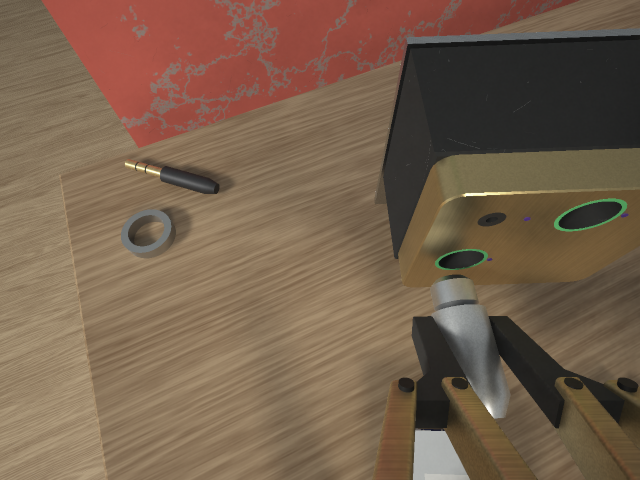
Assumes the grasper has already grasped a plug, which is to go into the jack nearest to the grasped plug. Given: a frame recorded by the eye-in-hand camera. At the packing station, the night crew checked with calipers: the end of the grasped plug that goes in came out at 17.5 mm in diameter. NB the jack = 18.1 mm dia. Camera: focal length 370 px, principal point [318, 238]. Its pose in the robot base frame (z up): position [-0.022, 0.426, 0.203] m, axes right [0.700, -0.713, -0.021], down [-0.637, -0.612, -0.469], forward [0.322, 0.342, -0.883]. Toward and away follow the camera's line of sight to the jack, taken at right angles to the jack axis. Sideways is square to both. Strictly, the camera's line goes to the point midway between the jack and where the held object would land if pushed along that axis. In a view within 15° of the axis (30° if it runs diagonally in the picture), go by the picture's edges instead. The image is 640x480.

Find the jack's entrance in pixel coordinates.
[460, 260]
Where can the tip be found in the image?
[449, 279]
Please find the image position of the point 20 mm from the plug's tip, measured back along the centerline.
[461, 327]
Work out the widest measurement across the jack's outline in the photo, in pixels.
46
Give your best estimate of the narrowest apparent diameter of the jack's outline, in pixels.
17
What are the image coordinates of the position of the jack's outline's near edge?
[459, 251]
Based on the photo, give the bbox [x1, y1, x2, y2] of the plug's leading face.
[435, 274, 465, 285]
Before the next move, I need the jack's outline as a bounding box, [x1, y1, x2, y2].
[438, 250, 484, 268]
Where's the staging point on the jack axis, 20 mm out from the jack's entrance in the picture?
[471, 306]
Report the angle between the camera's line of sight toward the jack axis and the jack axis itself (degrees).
68
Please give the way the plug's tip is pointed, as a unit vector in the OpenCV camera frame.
[-0.07, -0.89, 0.46]
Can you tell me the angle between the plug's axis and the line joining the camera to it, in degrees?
72
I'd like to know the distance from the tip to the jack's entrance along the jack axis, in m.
0.0064
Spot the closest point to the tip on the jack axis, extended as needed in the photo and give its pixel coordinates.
[464, 274]
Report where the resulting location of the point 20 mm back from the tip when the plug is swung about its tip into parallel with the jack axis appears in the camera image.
[459, 327]
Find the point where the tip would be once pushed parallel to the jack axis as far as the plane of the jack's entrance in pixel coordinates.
[446, 265]
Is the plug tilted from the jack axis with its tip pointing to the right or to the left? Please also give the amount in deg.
2 degrees left
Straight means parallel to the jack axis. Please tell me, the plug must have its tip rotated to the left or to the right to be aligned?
To the right.
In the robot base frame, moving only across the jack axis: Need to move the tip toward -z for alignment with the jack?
no
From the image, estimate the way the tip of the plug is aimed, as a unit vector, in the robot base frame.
[0.67, 0.75, 0.01]
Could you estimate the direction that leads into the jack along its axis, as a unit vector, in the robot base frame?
[0.69, 0.72, 0.00]
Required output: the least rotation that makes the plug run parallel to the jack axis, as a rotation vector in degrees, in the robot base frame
[0, 0, -2]
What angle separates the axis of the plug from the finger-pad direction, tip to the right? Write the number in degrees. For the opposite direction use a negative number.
-4
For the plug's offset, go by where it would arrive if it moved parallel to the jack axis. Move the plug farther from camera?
No
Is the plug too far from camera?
Yes
